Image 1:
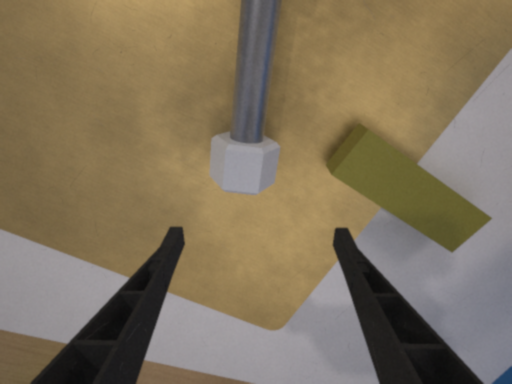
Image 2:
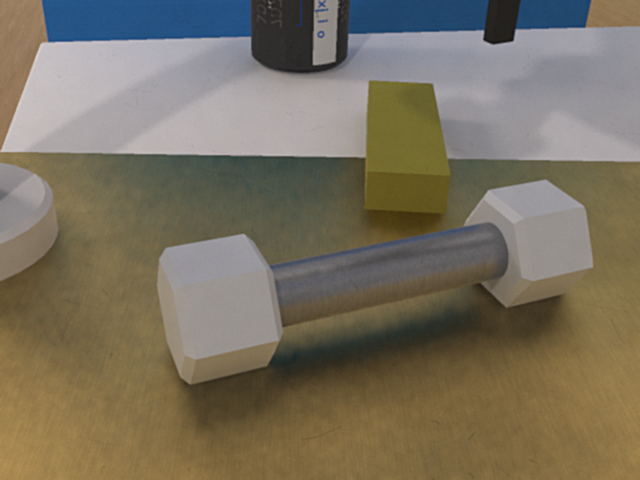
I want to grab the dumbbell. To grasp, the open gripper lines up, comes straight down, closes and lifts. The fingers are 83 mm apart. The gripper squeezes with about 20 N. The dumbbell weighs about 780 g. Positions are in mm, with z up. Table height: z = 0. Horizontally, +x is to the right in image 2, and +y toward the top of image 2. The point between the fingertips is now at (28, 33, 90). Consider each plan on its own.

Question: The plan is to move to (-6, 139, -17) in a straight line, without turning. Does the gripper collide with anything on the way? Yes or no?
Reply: Yes

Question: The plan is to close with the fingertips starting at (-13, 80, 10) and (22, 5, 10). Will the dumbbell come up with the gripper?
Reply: No.

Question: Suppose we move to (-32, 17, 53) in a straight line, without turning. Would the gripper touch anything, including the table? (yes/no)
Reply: no

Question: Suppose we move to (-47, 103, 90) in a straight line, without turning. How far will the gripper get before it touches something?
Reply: All the way
